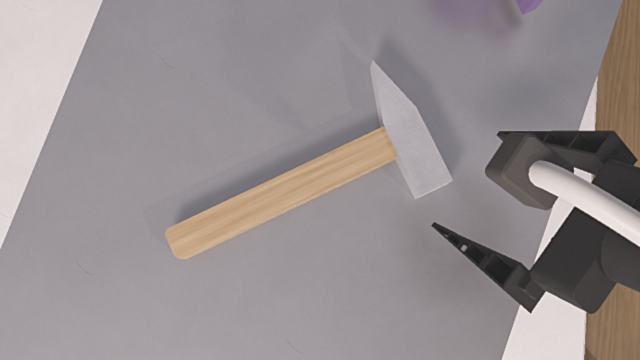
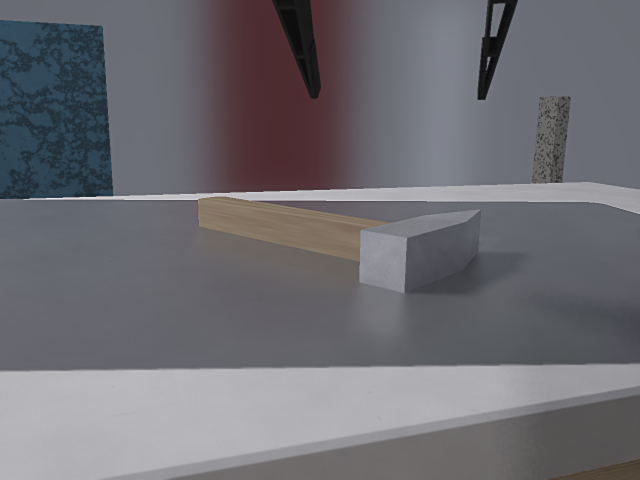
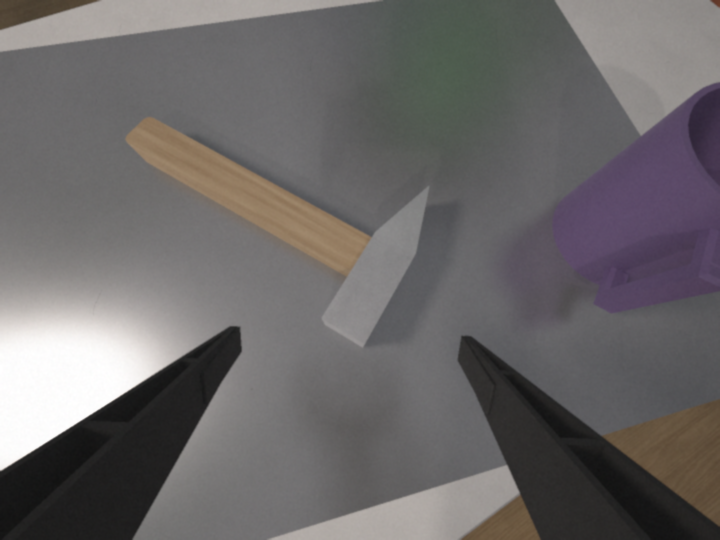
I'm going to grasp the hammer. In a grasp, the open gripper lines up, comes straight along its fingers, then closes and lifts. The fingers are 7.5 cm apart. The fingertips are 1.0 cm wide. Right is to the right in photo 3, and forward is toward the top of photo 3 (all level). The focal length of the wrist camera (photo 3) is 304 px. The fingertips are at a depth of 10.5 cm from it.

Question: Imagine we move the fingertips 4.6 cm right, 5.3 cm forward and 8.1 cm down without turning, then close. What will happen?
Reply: A finger hits the hammer on the way in.

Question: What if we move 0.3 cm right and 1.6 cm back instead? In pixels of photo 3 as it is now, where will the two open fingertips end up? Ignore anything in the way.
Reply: [243, 389] and [471, 398]

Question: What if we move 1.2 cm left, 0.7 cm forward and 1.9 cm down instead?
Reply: [230, 324] and [413, 332]

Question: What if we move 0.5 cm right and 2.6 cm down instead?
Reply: [274, 344] and [450, 351]

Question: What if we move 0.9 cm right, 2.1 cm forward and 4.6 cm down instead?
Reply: [294, 304] and [441, 311]
